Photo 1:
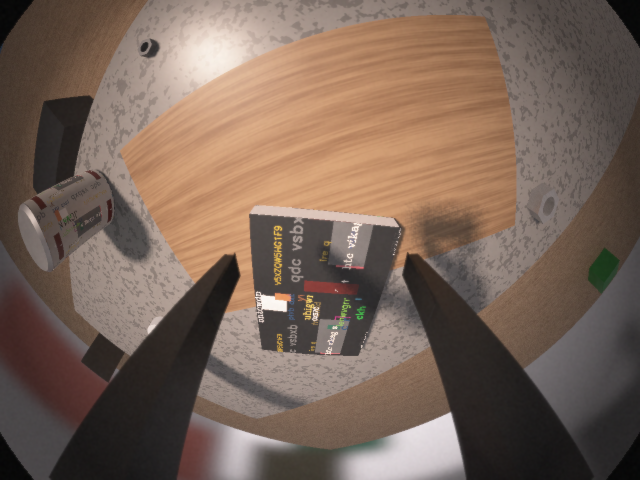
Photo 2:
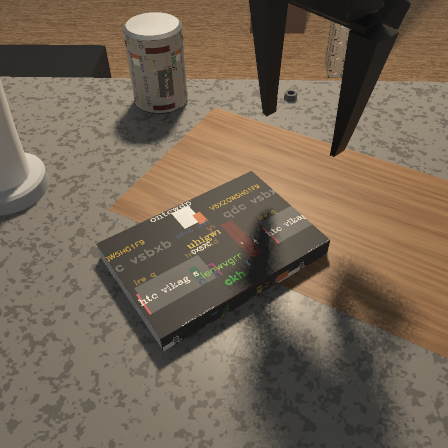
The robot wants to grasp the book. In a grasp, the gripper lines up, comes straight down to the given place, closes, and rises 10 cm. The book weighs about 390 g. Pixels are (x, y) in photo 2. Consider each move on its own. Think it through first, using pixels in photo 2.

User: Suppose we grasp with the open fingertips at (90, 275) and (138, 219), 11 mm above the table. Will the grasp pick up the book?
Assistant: Way in: clear.
The fingers overlap it by 10 mm from their tips.
They meet a corner or a slope.
That's too steep for friction to hold.
Answer: No

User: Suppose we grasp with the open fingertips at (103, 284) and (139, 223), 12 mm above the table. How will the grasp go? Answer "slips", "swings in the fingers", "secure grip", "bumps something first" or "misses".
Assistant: Way in: clear.
The fingers overlap it by 9 mm from their tips.
They meet a corner or a slope.
That's too steep for friction to hold.
Answer: slips
